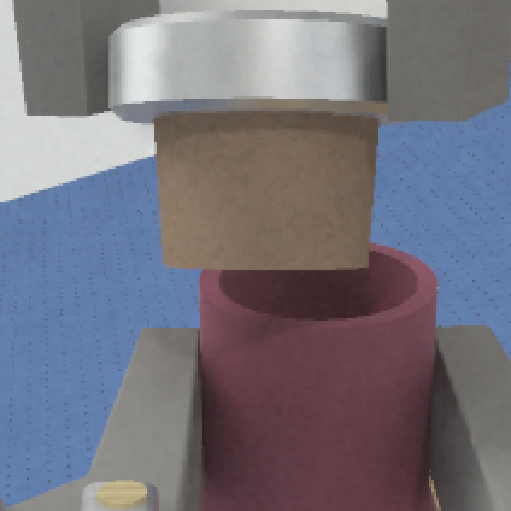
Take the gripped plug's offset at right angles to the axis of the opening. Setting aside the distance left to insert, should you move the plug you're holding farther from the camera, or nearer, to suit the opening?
Farther

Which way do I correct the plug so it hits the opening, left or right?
right

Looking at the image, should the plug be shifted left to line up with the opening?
No

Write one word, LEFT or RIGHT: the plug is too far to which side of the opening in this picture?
LEFT

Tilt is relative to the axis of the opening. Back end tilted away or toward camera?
away

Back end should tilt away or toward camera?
toward

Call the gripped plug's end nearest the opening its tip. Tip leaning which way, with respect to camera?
Toward the camera.
